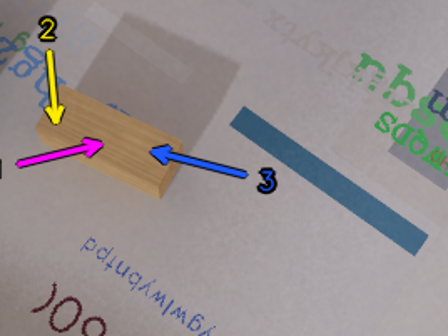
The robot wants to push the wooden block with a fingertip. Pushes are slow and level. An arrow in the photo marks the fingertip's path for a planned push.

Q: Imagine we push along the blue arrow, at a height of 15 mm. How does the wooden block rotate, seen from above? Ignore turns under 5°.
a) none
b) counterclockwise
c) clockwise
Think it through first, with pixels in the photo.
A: The push goes from [244, 174] to [154, 151].
In the photo, it goes mostly left.
The center of mass is at [110, 142].
The push's line passes through the center of mass.
Pushing left, through the center of mass, slides it with almost no turn.
Answer: a
